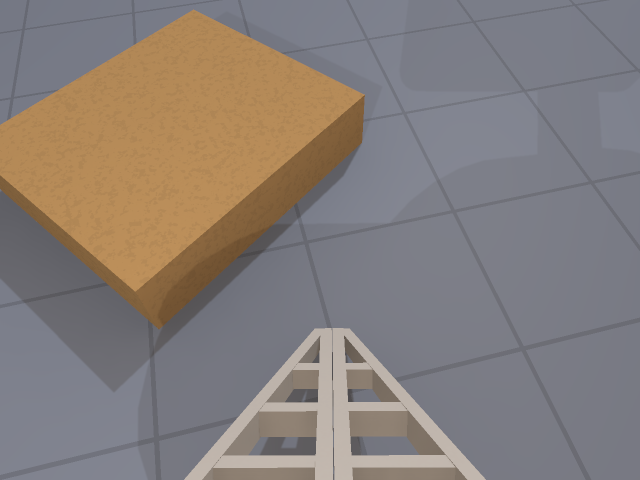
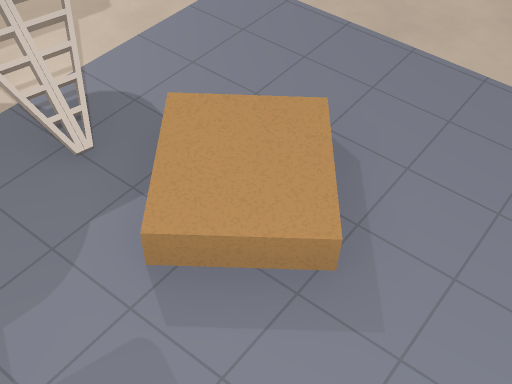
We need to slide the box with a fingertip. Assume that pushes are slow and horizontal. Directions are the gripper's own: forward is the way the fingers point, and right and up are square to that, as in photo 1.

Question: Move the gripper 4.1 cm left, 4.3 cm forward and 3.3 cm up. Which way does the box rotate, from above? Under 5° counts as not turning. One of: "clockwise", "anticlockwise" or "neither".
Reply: neither
